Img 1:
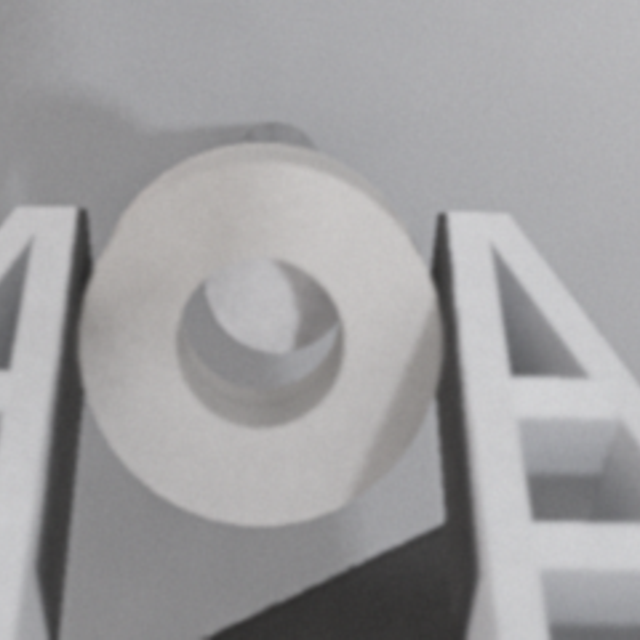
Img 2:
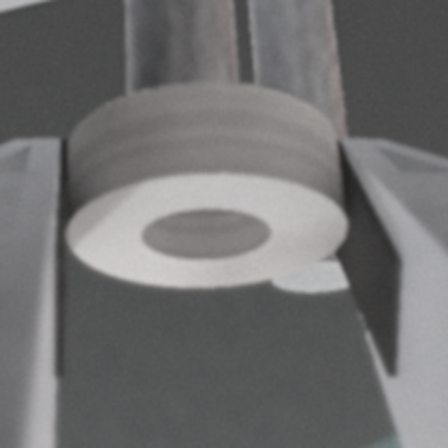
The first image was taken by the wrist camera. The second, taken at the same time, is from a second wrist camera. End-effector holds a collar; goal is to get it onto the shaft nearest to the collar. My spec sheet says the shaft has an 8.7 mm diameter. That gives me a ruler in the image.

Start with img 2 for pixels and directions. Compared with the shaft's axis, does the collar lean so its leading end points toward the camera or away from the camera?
away
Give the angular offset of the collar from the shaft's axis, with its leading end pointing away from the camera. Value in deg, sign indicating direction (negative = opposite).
3
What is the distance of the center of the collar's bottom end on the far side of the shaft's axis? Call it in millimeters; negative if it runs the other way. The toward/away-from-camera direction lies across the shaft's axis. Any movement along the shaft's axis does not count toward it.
-2
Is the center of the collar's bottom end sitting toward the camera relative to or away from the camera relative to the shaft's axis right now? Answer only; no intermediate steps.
toward
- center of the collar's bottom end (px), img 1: (261, 310)
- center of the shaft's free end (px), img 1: (278, 278)
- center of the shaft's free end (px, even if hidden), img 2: (185, 148)
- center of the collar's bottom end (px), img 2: (201, 145)
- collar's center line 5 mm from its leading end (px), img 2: (204, 208)
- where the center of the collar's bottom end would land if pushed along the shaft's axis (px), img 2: (200, 138)
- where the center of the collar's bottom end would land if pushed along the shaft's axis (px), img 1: (261, 308)
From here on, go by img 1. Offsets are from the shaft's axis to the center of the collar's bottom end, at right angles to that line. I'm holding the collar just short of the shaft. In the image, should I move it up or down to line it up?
up
